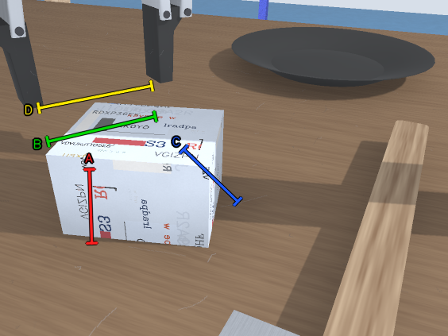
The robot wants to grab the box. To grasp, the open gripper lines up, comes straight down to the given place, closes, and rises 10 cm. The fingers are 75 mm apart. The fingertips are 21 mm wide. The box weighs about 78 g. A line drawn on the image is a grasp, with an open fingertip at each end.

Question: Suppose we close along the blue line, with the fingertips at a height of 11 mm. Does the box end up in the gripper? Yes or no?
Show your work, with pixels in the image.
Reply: Open fingertips: (183, 149) and (237, 201)
Way in: clear.
The fingers overlap it by 41 mm from their tips.
They meet a corner or a slope.
That's too steep for friction to hold.
Answer: No
